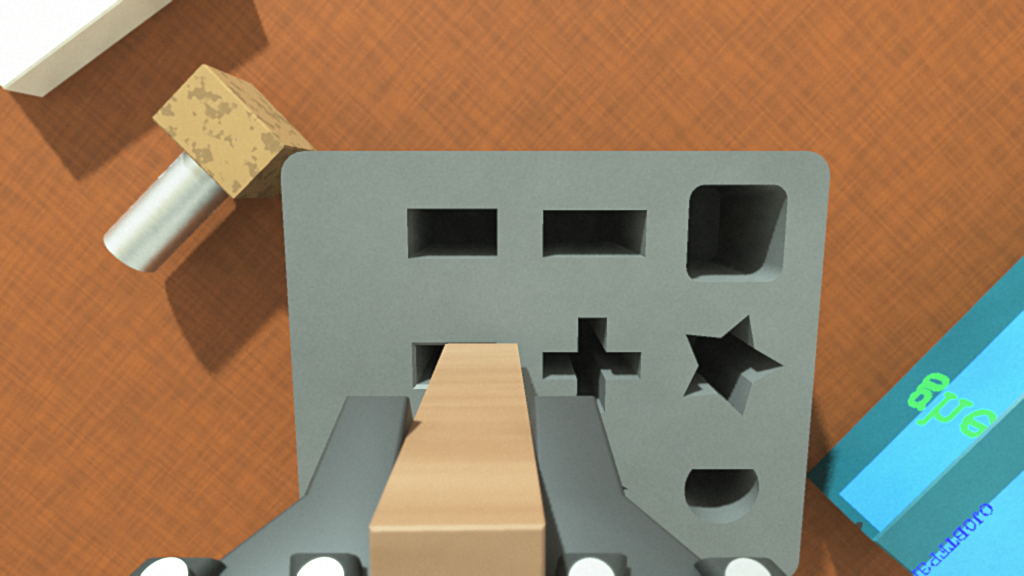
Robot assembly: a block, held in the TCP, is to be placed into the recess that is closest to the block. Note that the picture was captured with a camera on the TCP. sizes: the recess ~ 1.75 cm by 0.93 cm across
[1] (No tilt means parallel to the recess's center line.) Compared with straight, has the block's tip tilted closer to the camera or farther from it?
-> Farther from the camera.
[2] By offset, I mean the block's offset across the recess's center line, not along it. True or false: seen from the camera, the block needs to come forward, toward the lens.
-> False
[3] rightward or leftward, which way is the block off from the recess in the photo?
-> rightward
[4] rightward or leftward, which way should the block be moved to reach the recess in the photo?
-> leftward
